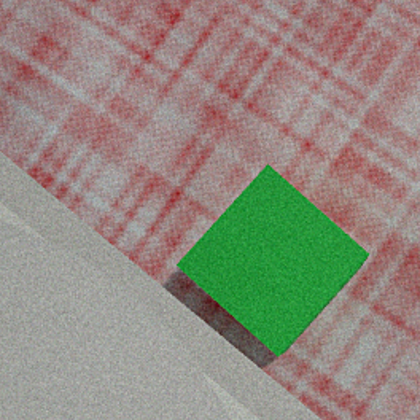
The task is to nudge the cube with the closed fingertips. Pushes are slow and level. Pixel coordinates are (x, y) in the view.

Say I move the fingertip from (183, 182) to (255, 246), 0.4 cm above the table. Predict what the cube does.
It slides along with almost no turn.
